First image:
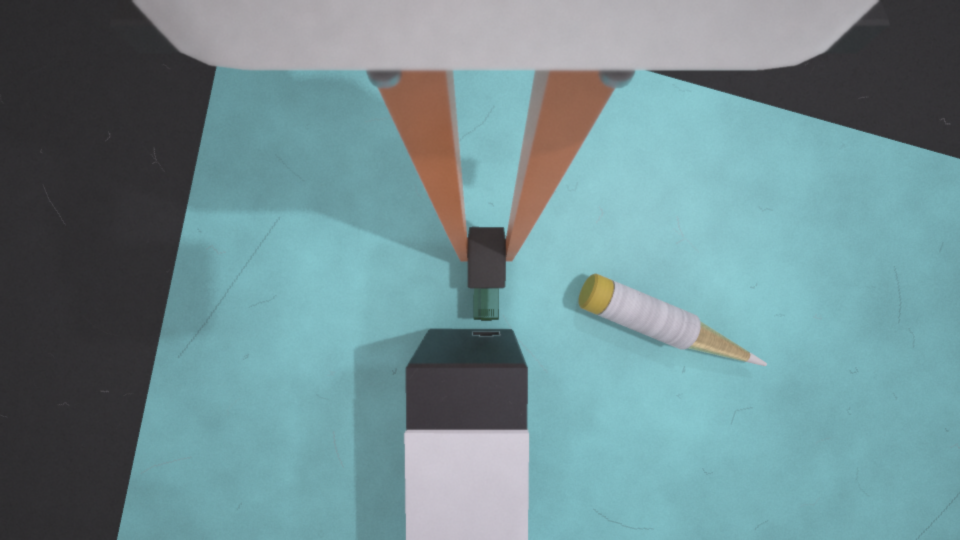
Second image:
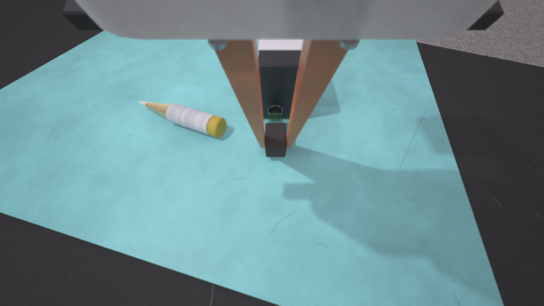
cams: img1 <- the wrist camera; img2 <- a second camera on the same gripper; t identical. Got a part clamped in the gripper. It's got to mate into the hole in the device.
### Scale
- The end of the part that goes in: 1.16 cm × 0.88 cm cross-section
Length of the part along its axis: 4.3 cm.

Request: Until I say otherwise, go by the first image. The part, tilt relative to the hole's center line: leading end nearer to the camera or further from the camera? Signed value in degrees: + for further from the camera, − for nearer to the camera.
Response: 0
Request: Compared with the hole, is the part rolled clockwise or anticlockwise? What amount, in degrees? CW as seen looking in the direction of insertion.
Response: 0°
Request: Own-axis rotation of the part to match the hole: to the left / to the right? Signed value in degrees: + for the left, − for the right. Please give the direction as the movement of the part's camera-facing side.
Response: 0
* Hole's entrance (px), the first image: [486, 333]
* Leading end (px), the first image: [486, 318]
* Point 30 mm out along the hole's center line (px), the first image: [486, 269]
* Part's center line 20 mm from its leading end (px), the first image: [486, 276]
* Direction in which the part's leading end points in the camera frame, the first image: [0.00, 1.00, 0.07]
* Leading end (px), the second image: [275, 115]
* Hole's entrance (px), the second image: [275, 110]
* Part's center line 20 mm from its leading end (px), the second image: [275, 131]
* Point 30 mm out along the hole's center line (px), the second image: [275, 134]
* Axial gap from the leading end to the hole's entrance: 7.0 mm
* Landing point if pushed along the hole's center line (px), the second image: [275, 110]
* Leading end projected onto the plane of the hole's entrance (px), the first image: [486, 333]
